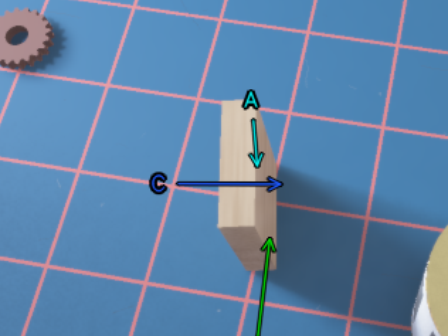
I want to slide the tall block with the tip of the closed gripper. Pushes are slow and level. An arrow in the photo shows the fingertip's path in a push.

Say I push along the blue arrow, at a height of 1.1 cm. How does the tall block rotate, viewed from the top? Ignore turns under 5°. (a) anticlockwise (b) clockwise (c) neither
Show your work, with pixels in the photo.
The push goes from (178, 183) to (280, 184).
In the photo, it goes mostly right.
The center of mass is at (251, 191). Projected to the push's height, it's at (259, 209).
The push's line passes above the center of mass.
Pushing right, above the center of mass, turns it clockwise.
Answer: b
